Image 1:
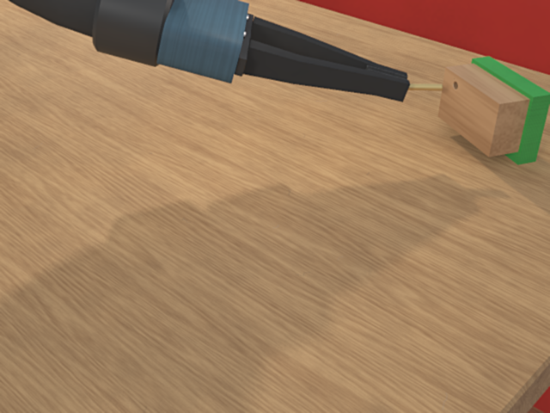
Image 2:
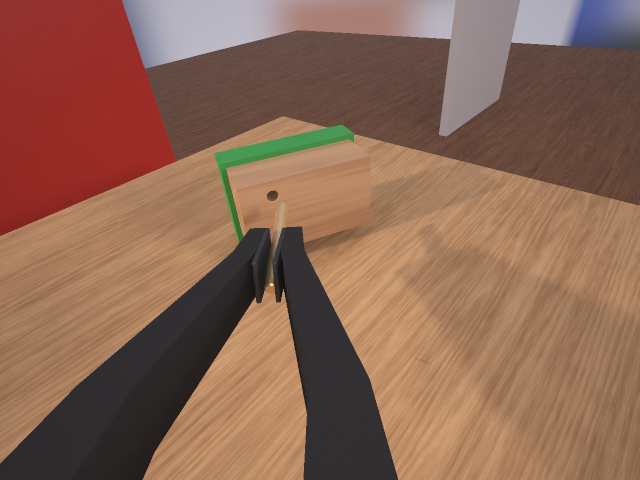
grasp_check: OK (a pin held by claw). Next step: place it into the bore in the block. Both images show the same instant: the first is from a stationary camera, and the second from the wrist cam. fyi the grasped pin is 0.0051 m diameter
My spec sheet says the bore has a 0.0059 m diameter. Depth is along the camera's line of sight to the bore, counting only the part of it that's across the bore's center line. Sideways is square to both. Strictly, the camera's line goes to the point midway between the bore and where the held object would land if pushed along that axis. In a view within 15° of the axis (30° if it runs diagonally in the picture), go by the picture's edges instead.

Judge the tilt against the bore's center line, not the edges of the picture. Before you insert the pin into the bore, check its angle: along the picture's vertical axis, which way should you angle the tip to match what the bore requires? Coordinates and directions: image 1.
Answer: Up
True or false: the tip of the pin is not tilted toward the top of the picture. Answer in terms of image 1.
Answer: True
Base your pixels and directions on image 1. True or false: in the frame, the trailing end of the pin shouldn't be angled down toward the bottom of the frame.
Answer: False
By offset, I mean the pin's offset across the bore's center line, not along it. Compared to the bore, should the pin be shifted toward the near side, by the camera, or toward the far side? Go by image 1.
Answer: Toward the far side, 1.6 mm.
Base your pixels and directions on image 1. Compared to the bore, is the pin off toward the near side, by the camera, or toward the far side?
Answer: Toward the near side, 1.6 mm.
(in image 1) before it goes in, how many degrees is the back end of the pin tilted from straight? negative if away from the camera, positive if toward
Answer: -20°
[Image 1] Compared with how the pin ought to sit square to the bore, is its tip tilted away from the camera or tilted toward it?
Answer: Toward it
